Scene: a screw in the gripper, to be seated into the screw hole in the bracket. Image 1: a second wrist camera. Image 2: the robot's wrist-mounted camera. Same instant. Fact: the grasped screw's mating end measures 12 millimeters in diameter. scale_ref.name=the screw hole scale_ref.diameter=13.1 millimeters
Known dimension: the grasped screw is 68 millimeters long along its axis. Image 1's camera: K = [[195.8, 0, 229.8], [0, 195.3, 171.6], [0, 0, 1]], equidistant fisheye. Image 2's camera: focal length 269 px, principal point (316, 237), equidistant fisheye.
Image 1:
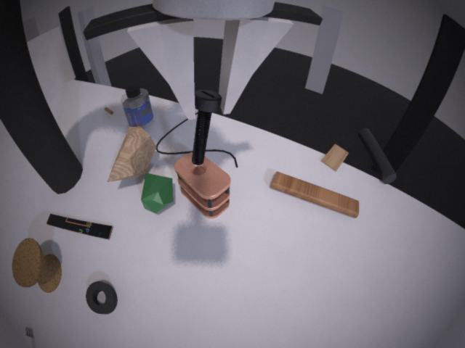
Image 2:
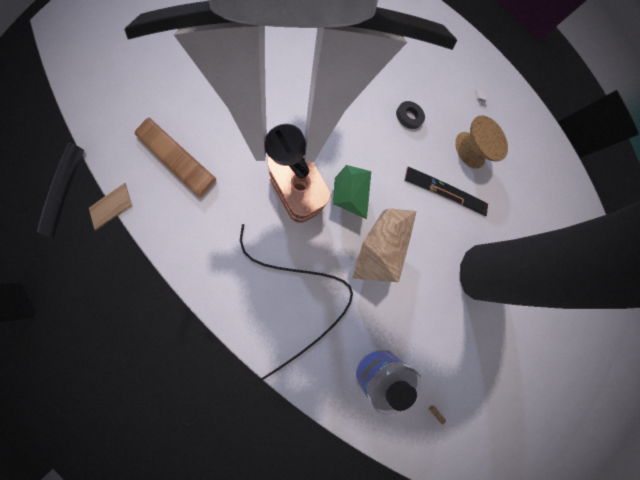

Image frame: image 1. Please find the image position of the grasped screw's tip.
(197, 161)
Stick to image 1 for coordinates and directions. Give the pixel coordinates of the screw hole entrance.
(198, 169)
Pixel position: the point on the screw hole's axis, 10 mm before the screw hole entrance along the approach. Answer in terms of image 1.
(197, 162)
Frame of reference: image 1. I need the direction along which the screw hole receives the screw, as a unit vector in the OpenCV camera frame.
[-0.03, 0.65, 0.76]
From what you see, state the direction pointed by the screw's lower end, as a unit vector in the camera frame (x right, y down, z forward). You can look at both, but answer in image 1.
[-0.21, 0.74, 0.64]
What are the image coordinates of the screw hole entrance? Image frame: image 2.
(300, 182)
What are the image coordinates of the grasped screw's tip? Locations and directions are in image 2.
(302, 171)
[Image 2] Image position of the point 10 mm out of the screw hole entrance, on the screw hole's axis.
(301, 178)
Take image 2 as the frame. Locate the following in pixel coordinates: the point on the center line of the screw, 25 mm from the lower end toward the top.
(296, 162)
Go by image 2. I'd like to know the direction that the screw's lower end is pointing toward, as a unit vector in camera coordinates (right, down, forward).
[0.10, 0.00, 1.00]
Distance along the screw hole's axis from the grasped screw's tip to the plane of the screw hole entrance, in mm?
16 mm
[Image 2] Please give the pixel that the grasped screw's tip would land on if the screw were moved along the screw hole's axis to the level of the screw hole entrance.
(300, 177)
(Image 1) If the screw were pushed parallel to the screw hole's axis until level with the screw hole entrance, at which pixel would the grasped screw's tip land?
(199, 172)
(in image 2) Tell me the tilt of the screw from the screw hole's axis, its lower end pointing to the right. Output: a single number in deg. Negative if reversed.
11.3
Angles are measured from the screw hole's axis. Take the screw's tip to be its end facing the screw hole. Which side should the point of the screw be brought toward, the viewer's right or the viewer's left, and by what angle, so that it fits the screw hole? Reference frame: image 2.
The viewer's left, 11.3°
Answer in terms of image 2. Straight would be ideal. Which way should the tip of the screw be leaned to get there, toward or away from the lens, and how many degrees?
Toward the lens, 7.6°
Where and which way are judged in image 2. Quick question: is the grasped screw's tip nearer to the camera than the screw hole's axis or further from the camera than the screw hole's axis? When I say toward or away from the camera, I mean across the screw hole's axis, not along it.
Further
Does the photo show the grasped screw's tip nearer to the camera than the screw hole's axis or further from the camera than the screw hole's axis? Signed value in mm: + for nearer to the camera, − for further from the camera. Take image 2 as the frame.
-4
